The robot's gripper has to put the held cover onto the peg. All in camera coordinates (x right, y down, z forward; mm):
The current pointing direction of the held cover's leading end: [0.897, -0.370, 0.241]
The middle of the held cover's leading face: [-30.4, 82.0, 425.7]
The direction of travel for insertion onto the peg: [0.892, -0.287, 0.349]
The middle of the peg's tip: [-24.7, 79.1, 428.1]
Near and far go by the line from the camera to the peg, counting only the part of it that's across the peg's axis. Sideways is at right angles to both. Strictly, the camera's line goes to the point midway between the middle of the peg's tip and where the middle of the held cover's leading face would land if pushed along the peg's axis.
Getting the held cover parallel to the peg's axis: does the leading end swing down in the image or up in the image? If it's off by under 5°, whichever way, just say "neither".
neither

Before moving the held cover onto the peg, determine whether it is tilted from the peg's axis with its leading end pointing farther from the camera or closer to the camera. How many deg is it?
7° closer

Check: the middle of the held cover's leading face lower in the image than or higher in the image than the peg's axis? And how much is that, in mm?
1.1 mm lower
